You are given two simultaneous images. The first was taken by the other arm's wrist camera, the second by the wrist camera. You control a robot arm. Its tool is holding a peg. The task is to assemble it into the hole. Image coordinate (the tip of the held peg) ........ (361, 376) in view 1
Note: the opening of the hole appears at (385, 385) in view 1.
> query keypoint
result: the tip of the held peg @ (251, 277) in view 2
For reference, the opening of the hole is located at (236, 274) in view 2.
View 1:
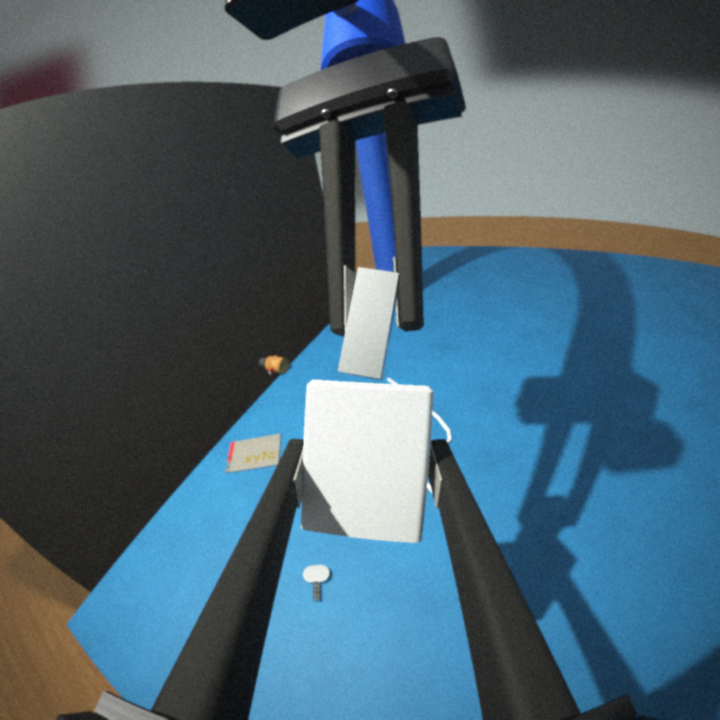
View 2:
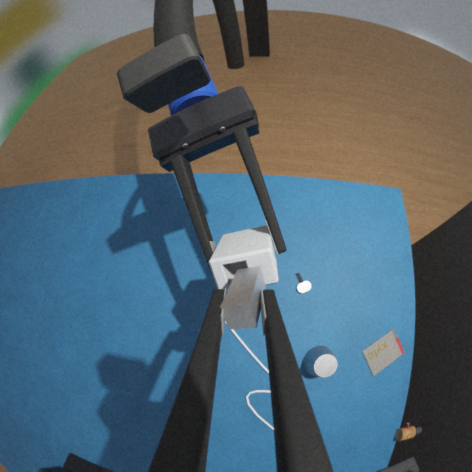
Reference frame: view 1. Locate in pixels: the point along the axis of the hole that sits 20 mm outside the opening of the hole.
(388, 330)

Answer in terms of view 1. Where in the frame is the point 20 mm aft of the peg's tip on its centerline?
(371, 323)

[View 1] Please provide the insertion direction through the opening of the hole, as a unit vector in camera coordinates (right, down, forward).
[-0.06, 0.99, -0.12]

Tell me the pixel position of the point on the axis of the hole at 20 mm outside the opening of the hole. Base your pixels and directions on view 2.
(232, 290)

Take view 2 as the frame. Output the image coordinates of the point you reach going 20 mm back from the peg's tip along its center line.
(245, 296)

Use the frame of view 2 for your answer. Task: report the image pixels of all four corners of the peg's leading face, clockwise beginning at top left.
(237, 269), (260, 265), (266, 286), (243, 289)

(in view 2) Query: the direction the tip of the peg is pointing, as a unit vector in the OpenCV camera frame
[0.22, -0.33, 0.92]

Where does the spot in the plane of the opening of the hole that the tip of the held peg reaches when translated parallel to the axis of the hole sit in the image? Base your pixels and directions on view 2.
(252, 275)

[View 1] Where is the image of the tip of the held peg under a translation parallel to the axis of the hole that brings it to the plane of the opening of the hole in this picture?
(360, 384)

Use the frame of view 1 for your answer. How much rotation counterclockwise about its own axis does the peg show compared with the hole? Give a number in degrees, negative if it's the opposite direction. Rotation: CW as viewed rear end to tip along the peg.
2

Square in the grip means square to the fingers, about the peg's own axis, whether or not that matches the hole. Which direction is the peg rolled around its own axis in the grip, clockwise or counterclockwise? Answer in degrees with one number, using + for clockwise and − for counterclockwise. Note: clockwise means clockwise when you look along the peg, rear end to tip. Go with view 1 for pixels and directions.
-16

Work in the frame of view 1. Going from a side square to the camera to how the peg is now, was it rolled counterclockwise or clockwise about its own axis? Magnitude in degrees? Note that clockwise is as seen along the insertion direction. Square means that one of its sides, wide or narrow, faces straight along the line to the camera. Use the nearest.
7° clockwise

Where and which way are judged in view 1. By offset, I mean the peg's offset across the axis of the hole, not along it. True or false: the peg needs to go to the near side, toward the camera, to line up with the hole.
True

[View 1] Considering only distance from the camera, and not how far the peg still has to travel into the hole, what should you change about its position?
Move it closer to the camera

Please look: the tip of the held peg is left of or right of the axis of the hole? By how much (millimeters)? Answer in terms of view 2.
10.1 mm right

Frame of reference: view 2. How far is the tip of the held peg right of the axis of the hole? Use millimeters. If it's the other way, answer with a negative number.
10.1

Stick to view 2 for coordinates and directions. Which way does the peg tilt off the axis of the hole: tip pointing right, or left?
right

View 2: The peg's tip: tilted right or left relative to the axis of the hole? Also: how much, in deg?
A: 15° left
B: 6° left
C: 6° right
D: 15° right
C
